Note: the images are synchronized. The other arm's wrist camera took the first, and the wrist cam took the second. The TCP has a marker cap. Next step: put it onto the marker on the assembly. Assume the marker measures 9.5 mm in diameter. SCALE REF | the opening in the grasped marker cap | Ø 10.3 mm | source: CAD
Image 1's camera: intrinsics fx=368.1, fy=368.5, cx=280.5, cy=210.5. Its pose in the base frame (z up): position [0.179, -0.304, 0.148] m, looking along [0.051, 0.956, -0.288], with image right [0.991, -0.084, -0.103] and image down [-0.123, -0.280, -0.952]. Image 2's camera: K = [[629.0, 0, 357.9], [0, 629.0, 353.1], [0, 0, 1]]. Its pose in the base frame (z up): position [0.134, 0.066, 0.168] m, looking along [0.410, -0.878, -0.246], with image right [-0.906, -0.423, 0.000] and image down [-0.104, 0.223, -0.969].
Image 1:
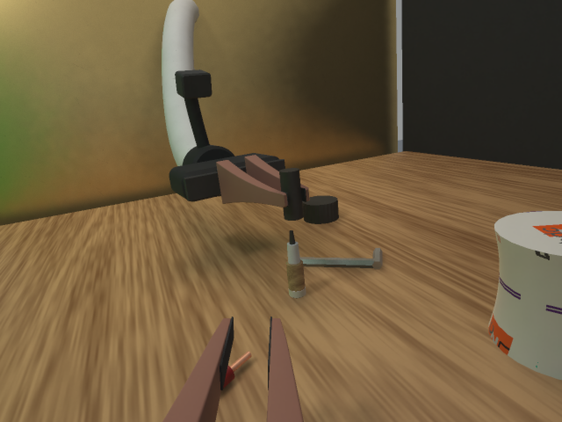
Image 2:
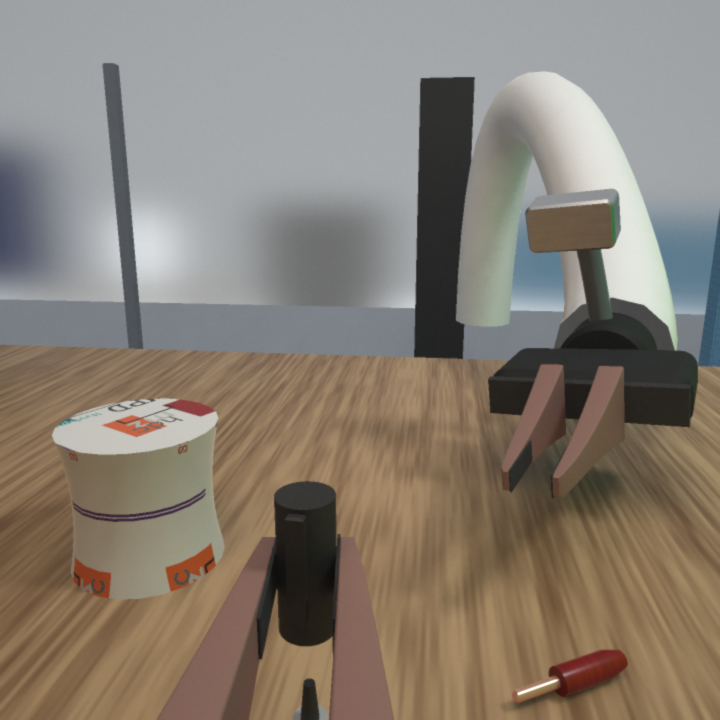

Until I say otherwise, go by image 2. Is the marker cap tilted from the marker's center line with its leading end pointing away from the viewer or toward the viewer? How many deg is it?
0 degrees
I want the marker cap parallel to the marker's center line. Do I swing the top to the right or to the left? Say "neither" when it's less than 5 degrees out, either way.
neither
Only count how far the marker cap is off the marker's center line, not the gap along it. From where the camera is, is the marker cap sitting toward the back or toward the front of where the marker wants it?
back
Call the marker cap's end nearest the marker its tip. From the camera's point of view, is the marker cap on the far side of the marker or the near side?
The far side
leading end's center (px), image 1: [293, 217]
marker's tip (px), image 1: [291, 230]
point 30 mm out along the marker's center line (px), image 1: [287, 192]
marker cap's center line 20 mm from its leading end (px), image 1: [291, 191]
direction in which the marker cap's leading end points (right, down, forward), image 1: [0.10, 0.95, 0.29]
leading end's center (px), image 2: [308, 627]
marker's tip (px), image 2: [309, 682]
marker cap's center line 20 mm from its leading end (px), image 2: [306, 554]
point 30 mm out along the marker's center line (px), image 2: [306, 572]
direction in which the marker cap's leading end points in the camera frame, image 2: [0.00, 0.97, 0.25]
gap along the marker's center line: 12 mm
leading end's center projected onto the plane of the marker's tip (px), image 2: [309, 667]
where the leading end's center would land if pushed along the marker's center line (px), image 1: [295, 232]
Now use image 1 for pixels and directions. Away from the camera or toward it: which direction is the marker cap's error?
Toward the camera.
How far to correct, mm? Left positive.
3 mm
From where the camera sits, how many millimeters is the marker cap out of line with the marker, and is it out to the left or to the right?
3 mm, to the right
